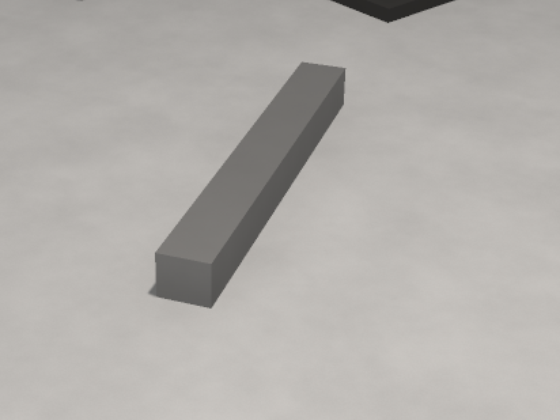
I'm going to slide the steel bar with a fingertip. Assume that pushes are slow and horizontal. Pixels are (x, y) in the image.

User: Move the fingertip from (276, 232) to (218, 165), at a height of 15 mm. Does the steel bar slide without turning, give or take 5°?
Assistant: No.
